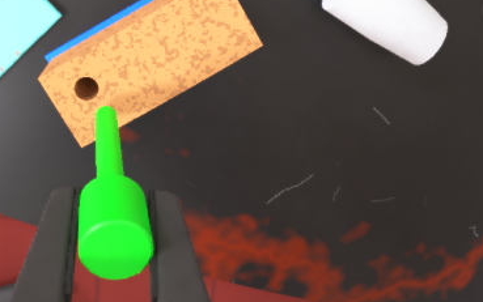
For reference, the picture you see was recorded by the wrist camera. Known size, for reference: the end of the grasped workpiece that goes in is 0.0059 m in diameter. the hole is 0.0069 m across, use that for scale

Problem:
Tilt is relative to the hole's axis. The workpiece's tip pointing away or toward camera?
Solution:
toward
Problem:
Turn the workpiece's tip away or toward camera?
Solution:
away
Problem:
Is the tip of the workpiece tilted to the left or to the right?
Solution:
The tip is tilted to the left.
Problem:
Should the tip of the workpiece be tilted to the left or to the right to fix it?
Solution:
The tip should be tilted to the right.
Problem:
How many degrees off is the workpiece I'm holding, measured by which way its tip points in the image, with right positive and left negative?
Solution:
-5.8°
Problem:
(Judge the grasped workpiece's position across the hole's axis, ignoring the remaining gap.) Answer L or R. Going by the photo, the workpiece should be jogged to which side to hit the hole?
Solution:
L
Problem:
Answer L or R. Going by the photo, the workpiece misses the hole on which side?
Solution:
R
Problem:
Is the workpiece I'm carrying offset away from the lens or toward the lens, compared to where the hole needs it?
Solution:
It's offset away from the lens.
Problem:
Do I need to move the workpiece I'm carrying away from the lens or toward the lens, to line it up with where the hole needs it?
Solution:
I need to move it toward the lens.
